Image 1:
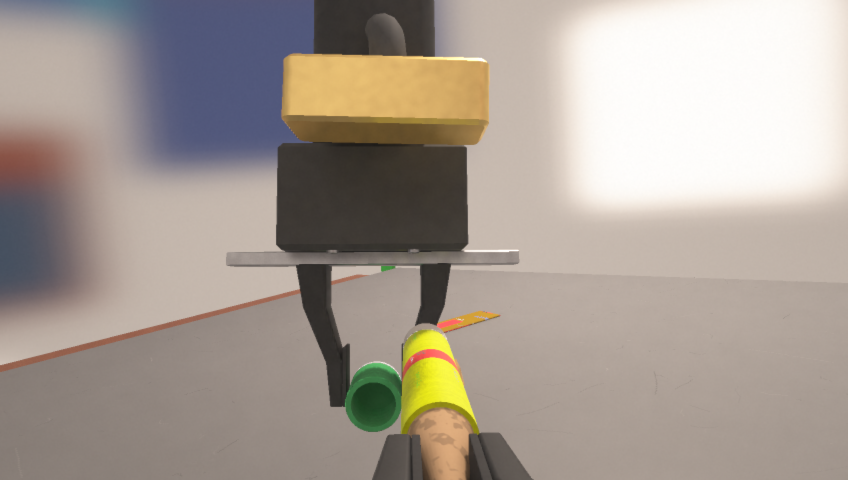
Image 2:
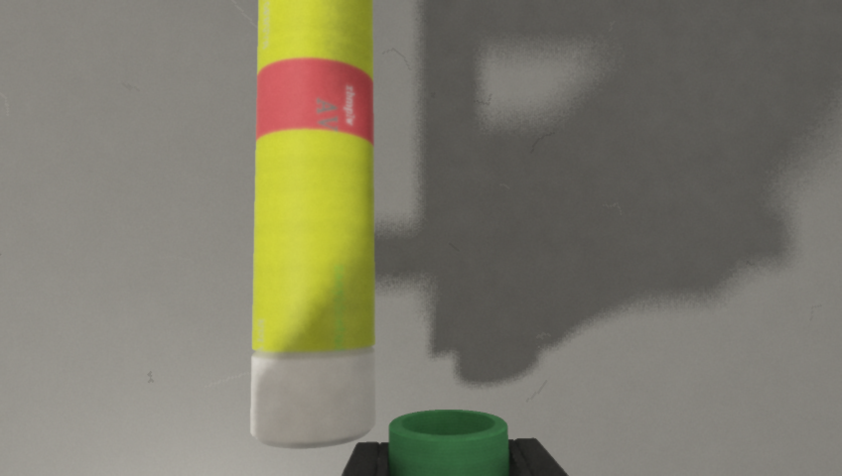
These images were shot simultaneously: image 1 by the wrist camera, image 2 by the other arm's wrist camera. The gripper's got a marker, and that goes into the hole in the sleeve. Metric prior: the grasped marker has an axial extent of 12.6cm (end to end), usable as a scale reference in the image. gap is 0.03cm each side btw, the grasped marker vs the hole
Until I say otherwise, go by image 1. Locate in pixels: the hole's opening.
x=373, y=404
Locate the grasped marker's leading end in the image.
x=425, y=345
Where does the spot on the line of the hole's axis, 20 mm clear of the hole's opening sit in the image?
x=369, y=423
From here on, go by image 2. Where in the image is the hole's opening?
x=447, y=422
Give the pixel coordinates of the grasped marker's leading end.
x=314, y=432
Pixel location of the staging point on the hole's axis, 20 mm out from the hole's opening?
x=445, y=319
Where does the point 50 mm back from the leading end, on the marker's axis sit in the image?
x=316, y=103
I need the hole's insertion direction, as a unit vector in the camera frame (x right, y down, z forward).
[0.02, 0.99, -0.11]
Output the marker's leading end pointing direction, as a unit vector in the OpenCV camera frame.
[0.02, 0.99, -0.11]
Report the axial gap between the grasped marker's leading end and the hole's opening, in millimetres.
5.3 mm
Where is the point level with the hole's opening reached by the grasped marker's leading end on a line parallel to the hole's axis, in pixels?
x=314, y=469
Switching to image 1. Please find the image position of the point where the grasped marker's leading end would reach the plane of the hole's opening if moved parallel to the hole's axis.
x=425, y=342
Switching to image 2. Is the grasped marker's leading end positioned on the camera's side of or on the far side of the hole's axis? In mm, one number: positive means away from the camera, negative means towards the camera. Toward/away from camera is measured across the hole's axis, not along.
-24.9
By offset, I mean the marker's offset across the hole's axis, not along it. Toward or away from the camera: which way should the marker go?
Away from the camera
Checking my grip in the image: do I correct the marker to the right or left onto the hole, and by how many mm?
Right, 22.4 mm
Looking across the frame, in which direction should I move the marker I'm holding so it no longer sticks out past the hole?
To the right.
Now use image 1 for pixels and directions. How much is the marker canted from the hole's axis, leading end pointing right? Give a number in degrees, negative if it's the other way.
0
